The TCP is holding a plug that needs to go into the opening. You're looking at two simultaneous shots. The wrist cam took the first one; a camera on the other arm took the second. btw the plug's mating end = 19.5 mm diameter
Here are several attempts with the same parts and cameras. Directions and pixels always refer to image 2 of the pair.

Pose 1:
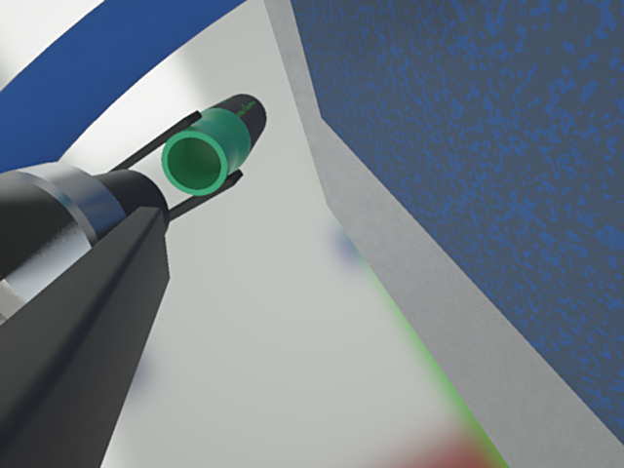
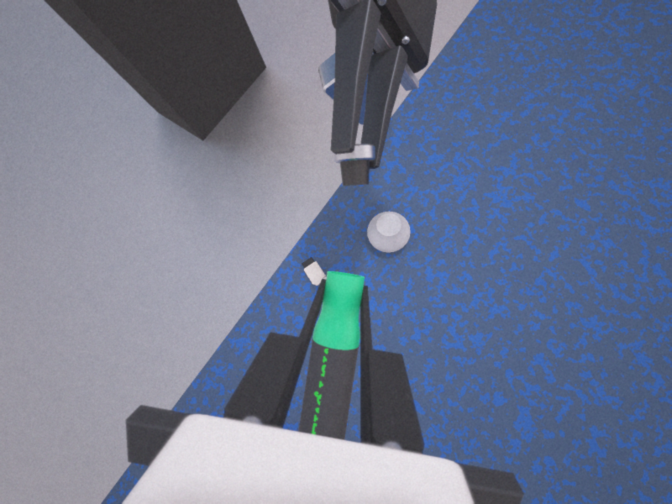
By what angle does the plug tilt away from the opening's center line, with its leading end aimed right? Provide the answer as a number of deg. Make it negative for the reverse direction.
+11
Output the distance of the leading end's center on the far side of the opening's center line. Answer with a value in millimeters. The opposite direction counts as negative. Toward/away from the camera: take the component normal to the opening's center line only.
+5.7
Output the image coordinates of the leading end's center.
(355, 184)
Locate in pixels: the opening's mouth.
(345, 274)

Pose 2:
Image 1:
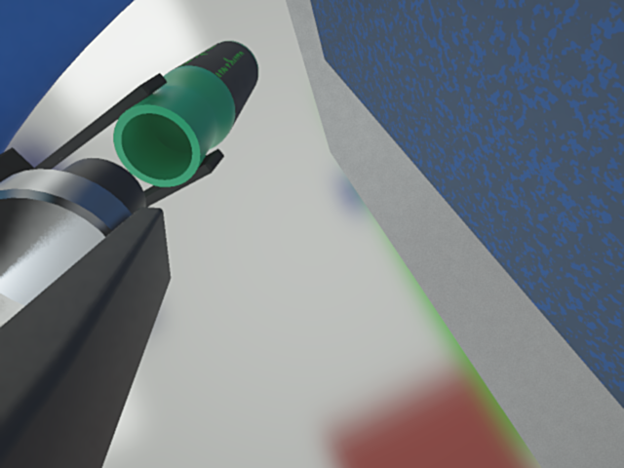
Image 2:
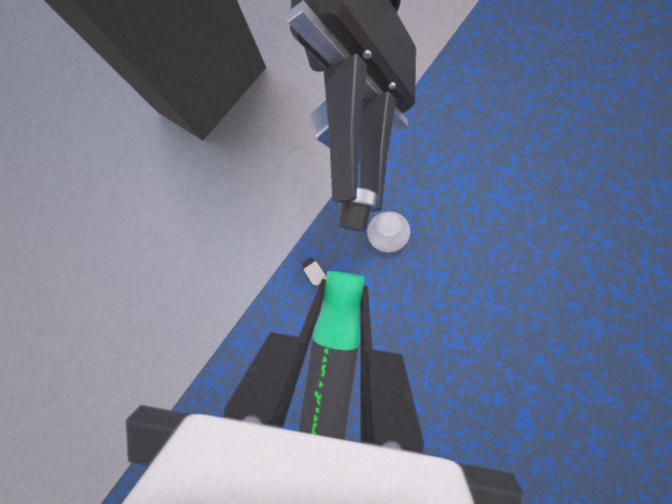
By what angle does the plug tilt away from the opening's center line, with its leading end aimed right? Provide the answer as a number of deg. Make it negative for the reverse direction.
-2
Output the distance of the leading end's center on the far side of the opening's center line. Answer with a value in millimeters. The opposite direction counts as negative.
-1.5
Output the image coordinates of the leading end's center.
(351, 228)
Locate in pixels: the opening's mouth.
(345, 274)

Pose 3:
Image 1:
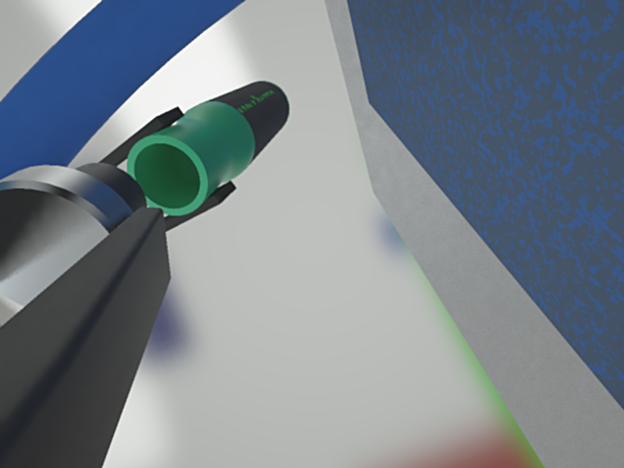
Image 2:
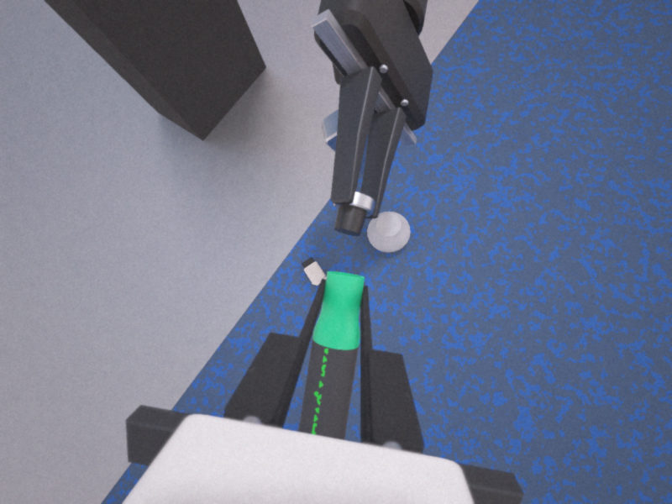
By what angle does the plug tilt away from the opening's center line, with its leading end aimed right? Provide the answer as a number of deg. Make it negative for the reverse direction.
-6
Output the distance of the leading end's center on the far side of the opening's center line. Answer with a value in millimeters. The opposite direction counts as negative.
+1.3
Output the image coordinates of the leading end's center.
(347, 232)
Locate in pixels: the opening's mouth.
(345, 274)

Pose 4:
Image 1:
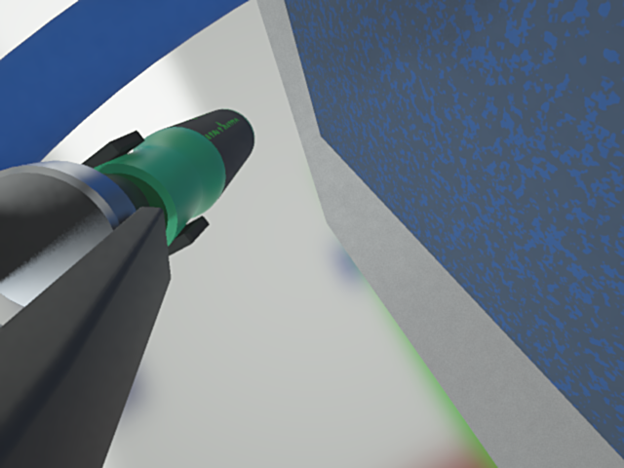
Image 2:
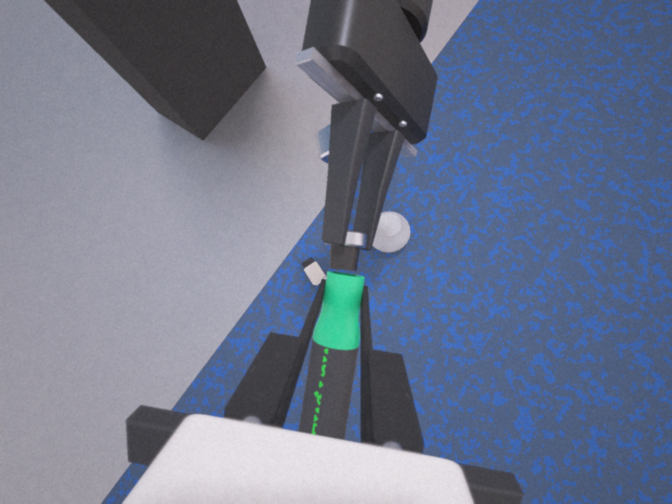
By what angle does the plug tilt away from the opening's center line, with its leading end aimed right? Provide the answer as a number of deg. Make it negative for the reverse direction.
+4
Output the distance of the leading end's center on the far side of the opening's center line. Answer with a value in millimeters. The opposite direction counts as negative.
-0.4
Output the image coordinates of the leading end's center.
(343, 269)
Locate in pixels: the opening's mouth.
(345, 274)
